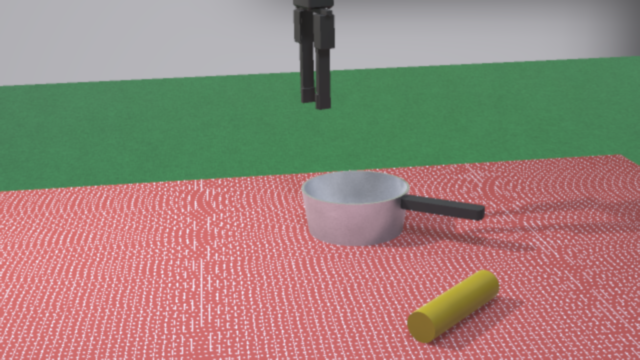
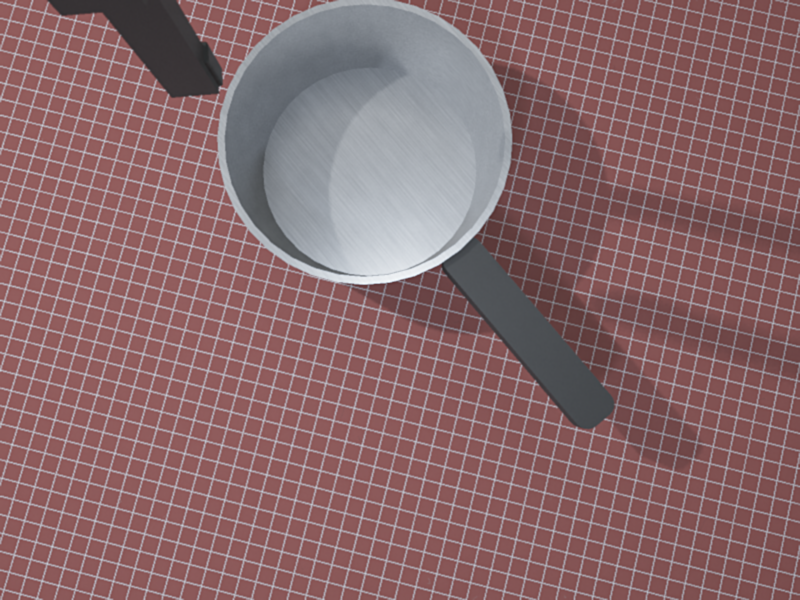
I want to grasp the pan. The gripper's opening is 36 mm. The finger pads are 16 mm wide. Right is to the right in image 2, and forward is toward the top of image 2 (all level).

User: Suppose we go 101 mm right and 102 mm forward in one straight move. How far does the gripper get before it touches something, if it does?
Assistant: All the way
